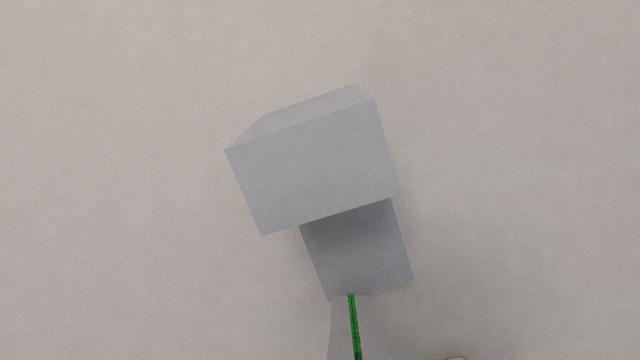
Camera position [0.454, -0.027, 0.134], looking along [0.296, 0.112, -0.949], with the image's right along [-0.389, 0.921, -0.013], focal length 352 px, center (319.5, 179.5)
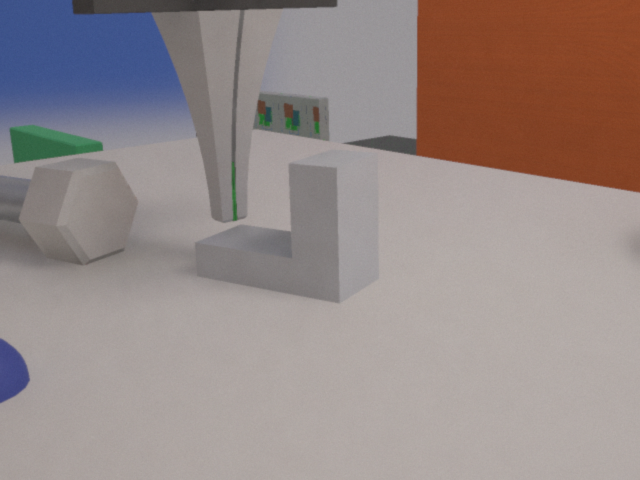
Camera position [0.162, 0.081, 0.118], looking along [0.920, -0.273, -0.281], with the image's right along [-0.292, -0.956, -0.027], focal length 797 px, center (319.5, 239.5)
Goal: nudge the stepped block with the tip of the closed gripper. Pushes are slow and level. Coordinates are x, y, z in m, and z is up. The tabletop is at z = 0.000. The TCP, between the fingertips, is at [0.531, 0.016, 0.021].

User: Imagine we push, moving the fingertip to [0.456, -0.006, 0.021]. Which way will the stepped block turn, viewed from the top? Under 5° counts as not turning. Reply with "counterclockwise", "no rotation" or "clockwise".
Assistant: counterclockwise

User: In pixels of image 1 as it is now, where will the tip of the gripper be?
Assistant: [383, 94]

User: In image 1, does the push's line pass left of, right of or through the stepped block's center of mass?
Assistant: Right of it

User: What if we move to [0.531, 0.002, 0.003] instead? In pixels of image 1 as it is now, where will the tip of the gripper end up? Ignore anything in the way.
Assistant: [316, 265]

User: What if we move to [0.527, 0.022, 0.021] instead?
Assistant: [368, 301]
